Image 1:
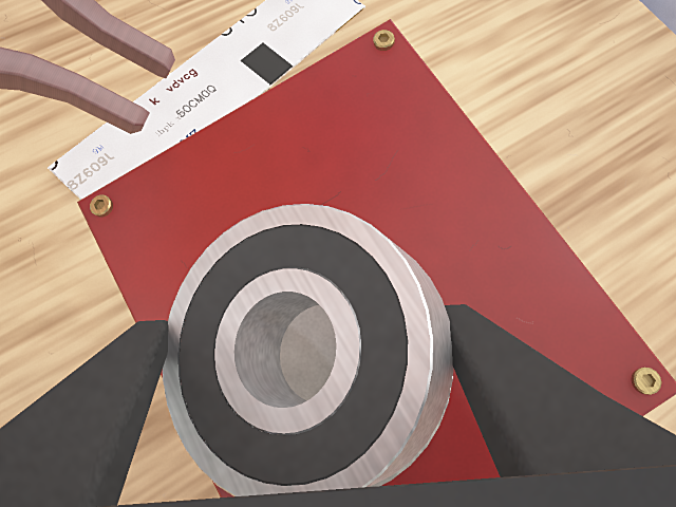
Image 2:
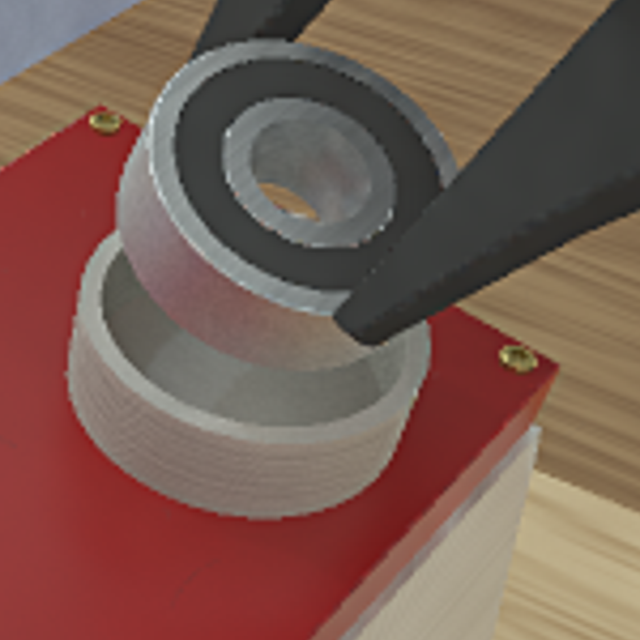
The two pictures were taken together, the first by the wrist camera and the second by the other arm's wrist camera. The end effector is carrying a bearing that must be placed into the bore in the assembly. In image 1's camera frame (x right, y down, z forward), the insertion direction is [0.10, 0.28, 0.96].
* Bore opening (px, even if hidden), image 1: (319, 358)
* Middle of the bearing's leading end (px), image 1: (323, 353)
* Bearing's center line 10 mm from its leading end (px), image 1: (298, 350)
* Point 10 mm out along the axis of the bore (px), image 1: (312, 353)
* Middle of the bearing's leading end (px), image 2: (269, 231)
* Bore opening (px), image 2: (254, 312)
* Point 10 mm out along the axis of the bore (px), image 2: (269, 262)
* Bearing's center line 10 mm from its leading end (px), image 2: (296, 191)
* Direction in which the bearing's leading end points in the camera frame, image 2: [-0.19, 0.47, 0.86]
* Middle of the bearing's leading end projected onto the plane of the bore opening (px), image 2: (249, 301)
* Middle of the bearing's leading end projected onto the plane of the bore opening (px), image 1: (332, 360)
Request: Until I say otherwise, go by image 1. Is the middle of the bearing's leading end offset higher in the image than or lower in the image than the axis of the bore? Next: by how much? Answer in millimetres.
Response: 0 mm
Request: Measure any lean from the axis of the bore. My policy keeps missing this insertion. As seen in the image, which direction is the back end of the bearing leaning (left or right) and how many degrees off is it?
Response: Left, 17 degrees
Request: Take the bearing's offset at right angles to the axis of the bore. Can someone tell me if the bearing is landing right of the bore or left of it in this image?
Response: It's landing right of it.
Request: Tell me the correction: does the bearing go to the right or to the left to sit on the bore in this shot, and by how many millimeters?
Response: To the left, 2 millimeters
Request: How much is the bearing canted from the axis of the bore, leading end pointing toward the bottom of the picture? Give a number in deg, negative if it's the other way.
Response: -3
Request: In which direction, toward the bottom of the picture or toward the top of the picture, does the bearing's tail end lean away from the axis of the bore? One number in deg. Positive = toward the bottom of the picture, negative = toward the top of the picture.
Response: 3
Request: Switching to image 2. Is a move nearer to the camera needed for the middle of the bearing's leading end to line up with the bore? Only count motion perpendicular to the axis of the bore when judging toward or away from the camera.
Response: Yes
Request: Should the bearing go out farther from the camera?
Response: No
